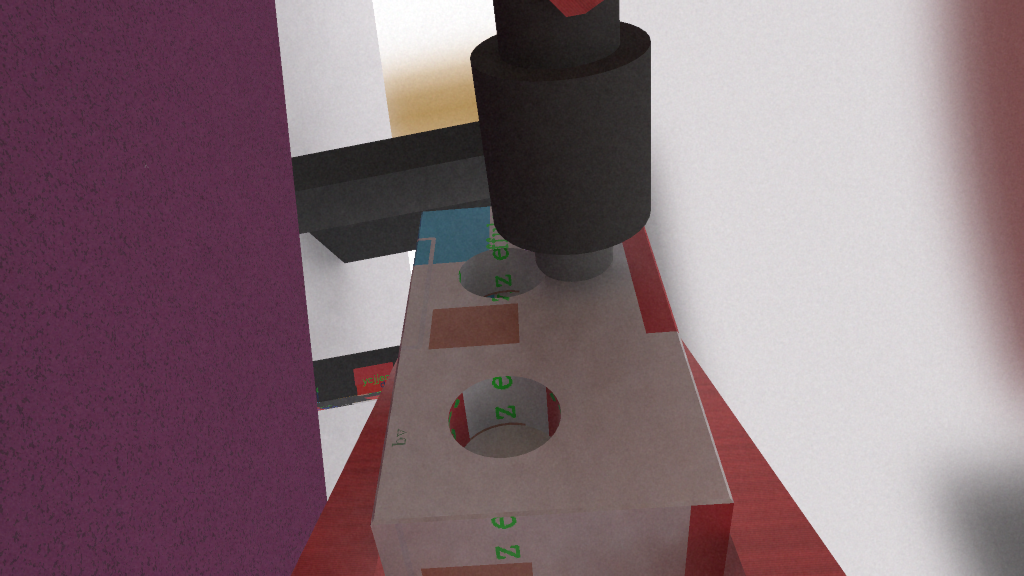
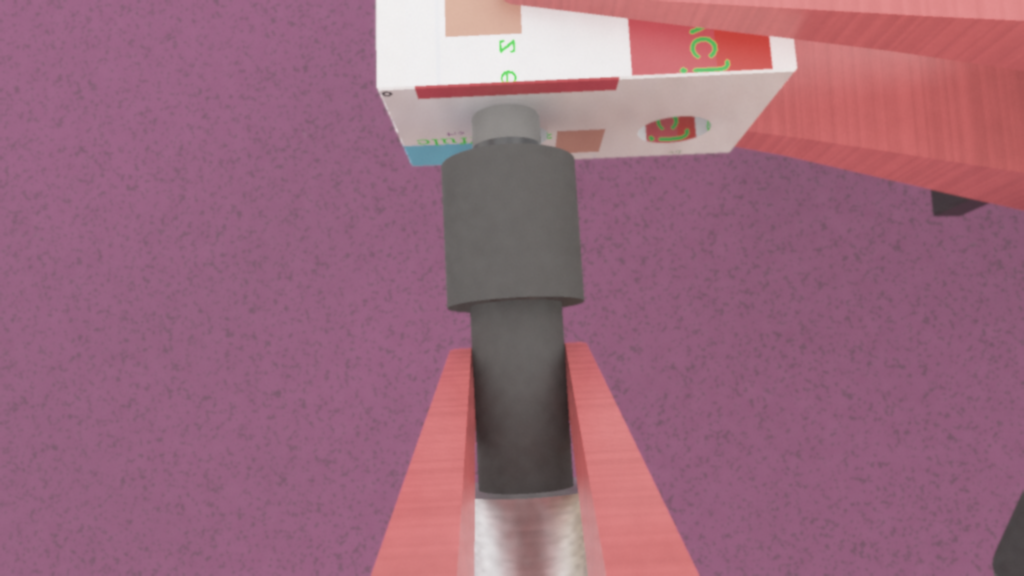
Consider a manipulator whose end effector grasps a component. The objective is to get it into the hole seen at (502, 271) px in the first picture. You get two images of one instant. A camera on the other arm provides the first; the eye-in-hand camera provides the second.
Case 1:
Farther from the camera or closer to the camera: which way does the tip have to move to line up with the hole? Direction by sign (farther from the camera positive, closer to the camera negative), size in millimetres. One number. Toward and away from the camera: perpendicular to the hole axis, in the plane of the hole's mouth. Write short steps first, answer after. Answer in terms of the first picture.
The first picture: tip at (574, 259), hole at (502, 271)
The second picture: tip at (505, 116), hole at (512, 137)
Let g be the gap along the axis, d the offset away from the first picture's camera, and s the offset to the right in the first picture
s ≈ 7.8 mm
In the first picture it looks 0.5 mm out along the axis: 0.83 g + 0.56 d - 0.03 s = 0.5
In the second picture it looks -0.8 mm across the axis (right is positive): -1.0 d + 0.01 s = -0.8
Solving: g = 0.3 mm, d = 0.9 mm
Answer: -0.9

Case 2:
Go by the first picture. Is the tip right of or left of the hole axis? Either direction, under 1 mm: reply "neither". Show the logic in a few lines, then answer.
Tip at (574, 259), hole at (502, 271)
Gap along the axis ≈ 0.3 mm
Pushed straight in, it lands at (574, 262)
Its miss has a component of 72.8 px right
Scale that way ≈ 9.31 px/mm
Offset = 72.8 / 9.31 = 7.8 mm
Answer: right

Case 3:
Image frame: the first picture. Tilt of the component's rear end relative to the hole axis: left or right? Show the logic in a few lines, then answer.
Tip at (574, 259)
20 mm back along its center line: (561, 81)
If it were straight, that would be at (568, 79)
The difference has a component of 7.0 px left
At about 10.9 px/mm, that's 7.0 / 10.9 = 0.6 mm
Its rear end leans asin(0.6 / 20) = 2° that way, so its tip points right
Answer: left

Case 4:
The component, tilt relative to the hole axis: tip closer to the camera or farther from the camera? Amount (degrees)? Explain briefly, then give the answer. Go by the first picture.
If it were straight, the component would be seen about 57° from end-on
It's seen about 56° from end-on
Its rear end leans 57 - 56 = 1° closer to the camera, so its tip points farther from the camera
Answer: farther, 1°
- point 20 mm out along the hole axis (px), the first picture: (484, 92)
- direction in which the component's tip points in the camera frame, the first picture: [0.11, 0.81, 0.58]
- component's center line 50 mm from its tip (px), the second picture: (529, 542)
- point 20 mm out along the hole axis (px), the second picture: (518, 286)
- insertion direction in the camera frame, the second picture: [-0.04, -0.98, 0.17]
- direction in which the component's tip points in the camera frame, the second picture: [-0.05, -0.99, 0.14]
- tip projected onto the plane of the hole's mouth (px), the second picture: (505, 114)
